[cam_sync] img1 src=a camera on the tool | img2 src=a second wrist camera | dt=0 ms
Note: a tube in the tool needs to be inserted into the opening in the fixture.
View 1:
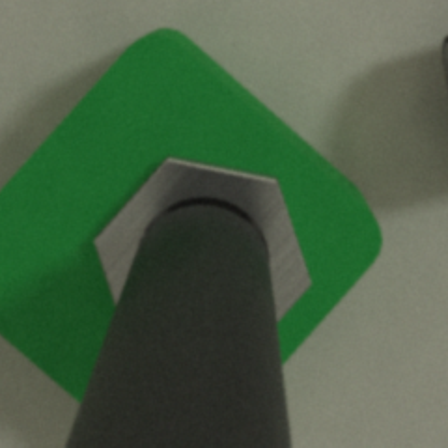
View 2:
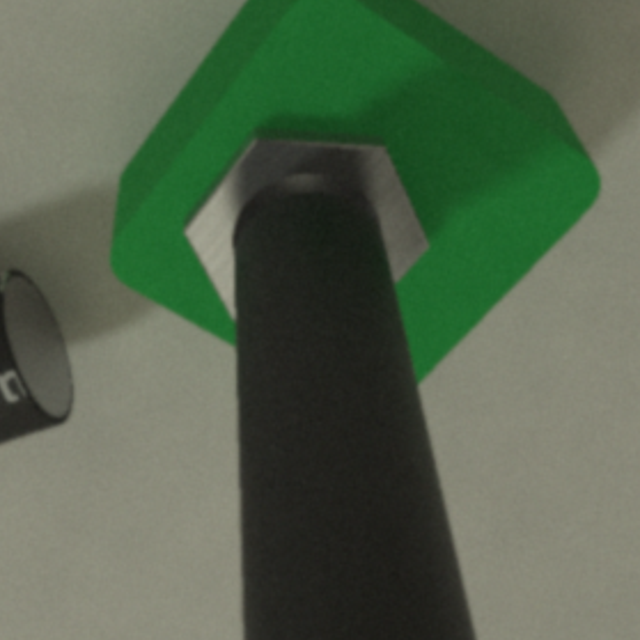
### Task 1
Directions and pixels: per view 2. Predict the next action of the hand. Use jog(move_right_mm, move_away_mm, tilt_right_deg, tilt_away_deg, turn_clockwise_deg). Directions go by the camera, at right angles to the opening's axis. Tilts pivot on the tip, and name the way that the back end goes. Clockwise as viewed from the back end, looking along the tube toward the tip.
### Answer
jog(0.0, 0.0, 0, 0, 0)
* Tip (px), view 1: [201, 273]
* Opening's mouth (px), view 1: [202, 263]
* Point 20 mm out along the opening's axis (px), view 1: [198, 296]
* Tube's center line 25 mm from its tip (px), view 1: [196, 319]
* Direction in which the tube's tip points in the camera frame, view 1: [-0.04, -0.02, 1.00]
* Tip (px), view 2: [309, 259]
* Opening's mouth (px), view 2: [306, 240]
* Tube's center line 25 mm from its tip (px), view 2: [320, 345]
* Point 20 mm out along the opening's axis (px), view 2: [315, 303]
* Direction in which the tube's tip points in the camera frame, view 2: [0.03, -0.53, 0.85]
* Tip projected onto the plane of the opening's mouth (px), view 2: [306, 240]
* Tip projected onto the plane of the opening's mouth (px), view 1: [202, 264]
